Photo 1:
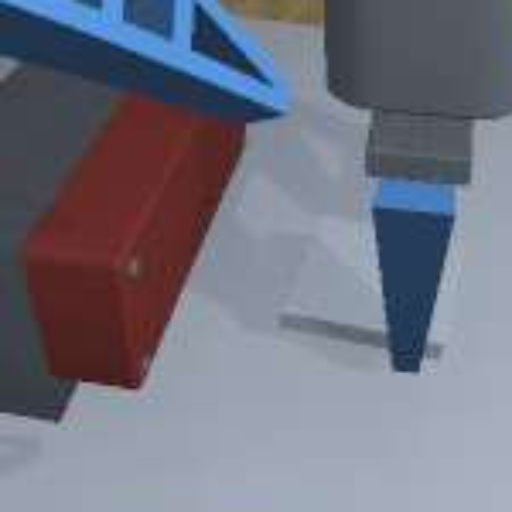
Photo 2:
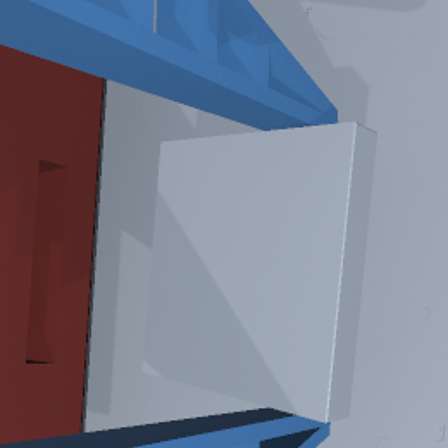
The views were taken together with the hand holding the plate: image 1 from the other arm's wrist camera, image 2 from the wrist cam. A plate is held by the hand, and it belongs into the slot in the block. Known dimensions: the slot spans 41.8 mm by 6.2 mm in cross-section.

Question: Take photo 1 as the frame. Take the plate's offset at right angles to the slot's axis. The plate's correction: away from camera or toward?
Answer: Toward the camera.
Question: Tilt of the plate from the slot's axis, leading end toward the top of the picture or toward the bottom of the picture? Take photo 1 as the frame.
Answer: up
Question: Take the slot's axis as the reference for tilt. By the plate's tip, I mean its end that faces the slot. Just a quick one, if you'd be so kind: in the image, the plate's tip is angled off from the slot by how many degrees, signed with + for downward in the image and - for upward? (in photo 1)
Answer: -3°
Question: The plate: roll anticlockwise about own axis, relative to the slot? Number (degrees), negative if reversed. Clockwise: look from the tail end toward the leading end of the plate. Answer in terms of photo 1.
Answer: +2
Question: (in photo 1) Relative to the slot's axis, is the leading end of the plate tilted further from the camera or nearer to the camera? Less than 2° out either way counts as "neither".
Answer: further
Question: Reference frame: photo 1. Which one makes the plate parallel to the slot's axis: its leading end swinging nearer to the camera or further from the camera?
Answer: nearer
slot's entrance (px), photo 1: (190, 239)
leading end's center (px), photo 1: (300, 268)
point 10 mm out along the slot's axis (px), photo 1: (225, 244)
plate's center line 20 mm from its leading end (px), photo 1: (372, 282)
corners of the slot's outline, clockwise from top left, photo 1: (209, 188), (210, 206), (169, 297), (167, 278)
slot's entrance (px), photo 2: (47, 262)
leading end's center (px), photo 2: (163, 259)
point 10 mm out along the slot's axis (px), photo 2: (73, 261)
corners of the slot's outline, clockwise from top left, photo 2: (39, 158), (68, 166), (55, 363), (25, 363)
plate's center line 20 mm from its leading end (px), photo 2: (240, 266)
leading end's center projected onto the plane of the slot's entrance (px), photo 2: (71, 263)
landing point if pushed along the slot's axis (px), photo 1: (191, 253)
